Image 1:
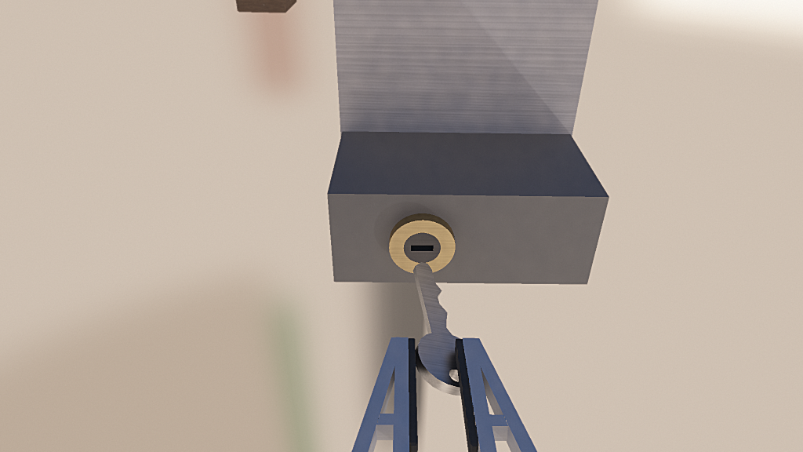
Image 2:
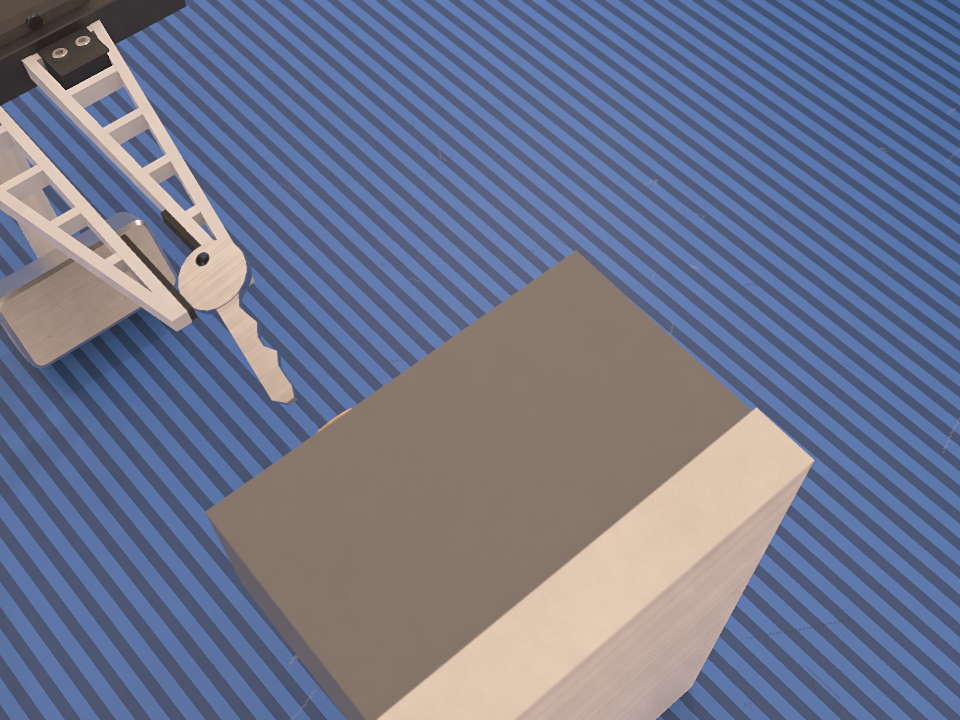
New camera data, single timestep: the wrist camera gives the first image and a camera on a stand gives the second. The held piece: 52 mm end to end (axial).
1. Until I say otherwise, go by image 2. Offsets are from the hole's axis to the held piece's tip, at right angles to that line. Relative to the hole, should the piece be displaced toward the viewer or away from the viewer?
Toward the viewer
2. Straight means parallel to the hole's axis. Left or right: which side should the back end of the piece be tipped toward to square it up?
Left
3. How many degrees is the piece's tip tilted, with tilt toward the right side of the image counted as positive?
-8°
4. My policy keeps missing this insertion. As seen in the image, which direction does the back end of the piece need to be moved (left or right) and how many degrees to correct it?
Left, 8 degrees
